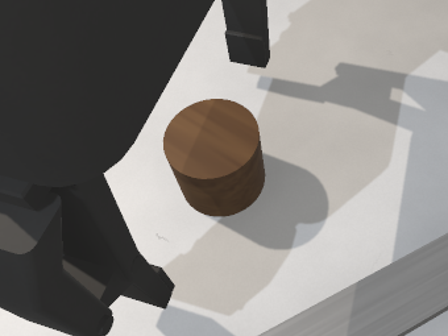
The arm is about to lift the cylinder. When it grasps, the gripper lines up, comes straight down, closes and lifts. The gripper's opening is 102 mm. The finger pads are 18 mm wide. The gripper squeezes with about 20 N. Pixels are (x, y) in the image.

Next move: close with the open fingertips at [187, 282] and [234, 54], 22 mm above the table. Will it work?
Yes
